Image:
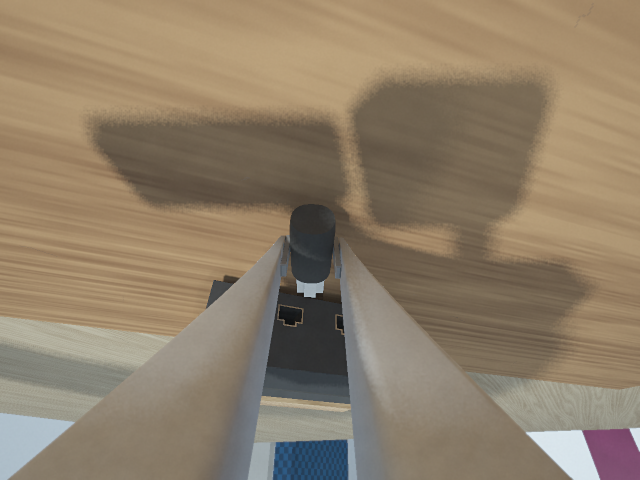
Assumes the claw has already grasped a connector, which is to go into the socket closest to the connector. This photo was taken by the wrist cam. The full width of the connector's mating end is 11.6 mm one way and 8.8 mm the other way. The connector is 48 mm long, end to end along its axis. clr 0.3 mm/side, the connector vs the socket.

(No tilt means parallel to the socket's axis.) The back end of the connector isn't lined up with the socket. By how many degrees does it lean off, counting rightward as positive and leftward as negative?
-18.9°

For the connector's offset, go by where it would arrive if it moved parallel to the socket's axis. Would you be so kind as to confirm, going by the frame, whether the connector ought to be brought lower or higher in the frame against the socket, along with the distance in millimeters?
Lower, 2 mm

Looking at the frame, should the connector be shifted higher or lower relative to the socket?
Lower

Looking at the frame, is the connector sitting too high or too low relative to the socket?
Too high
